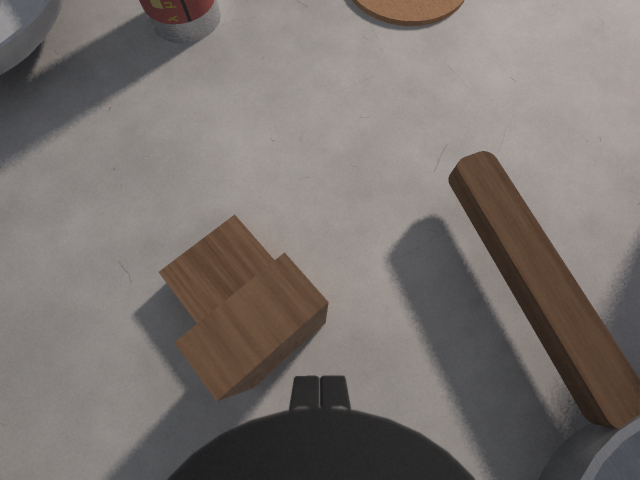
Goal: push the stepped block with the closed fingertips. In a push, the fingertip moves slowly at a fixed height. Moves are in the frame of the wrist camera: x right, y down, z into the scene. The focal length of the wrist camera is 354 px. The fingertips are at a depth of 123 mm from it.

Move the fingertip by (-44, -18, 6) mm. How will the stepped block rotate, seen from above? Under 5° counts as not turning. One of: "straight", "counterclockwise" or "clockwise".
clockwise

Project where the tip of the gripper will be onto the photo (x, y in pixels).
(197, 347)

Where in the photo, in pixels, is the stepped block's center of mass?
(252, 312)

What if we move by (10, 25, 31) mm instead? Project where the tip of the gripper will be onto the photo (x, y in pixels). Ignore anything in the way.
(342, 426)
